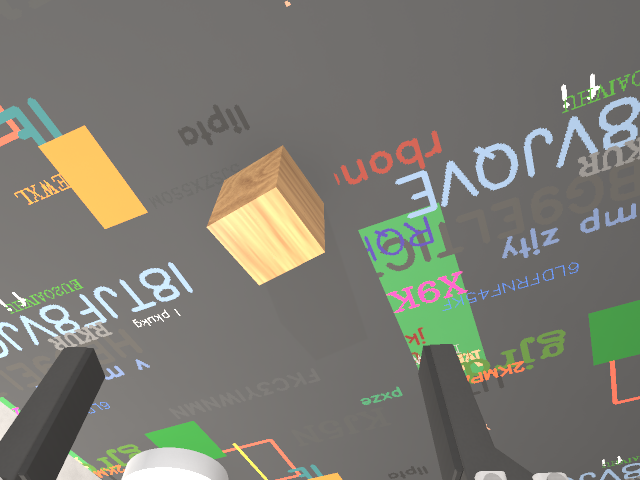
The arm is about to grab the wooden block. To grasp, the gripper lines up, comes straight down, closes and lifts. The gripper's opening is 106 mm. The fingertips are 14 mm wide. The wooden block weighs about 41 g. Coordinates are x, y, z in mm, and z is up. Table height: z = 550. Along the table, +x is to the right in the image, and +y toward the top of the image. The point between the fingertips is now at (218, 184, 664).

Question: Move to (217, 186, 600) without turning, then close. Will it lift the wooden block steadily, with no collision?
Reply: No.
